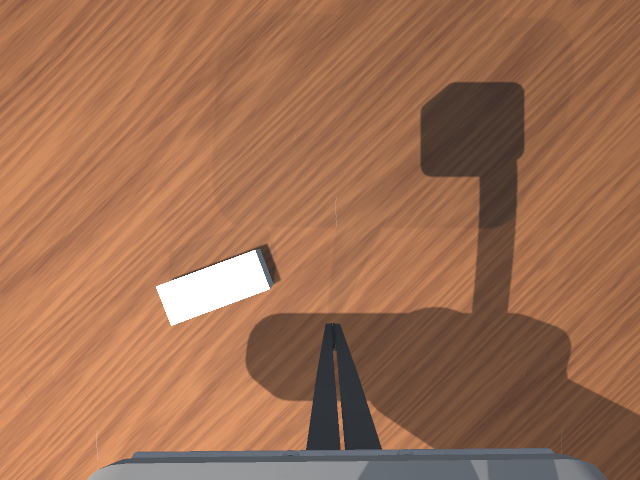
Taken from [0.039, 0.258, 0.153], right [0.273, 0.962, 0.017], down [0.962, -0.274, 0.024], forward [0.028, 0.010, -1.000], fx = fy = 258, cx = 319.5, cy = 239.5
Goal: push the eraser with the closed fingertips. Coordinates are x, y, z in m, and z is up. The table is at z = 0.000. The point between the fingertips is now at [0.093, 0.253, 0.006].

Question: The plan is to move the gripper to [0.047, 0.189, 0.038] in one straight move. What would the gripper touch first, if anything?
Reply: Nothing

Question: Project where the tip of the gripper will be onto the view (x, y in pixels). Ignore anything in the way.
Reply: [168, 292]
